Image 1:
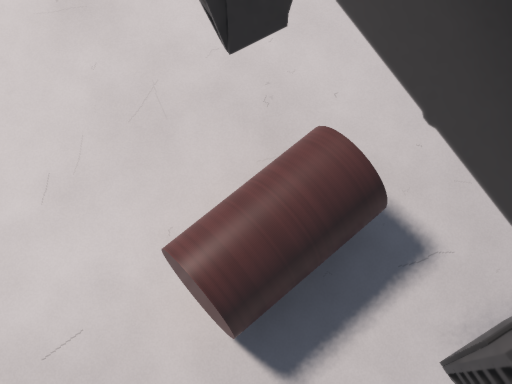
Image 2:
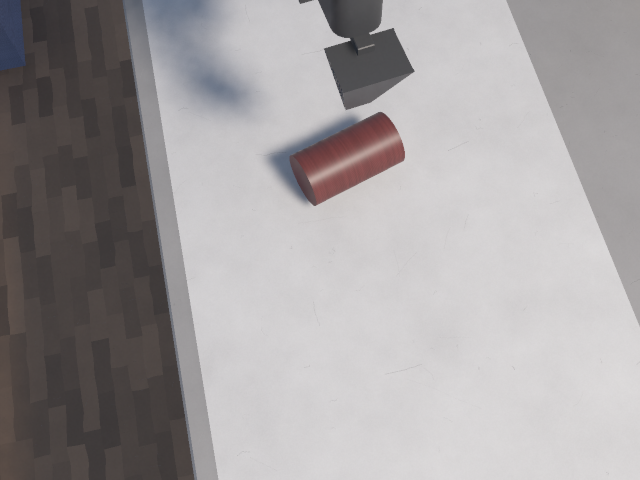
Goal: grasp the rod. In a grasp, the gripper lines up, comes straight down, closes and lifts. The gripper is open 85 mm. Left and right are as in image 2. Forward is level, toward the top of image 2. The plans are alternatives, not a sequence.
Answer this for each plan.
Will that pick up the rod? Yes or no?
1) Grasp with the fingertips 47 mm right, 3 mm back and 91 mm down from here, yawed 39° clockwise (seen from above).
No
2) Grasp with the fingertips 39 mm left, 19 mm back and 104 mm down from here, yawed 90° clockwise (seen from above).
No
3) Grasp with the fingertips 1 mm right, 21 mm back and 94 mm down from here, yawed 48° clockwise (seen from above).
No
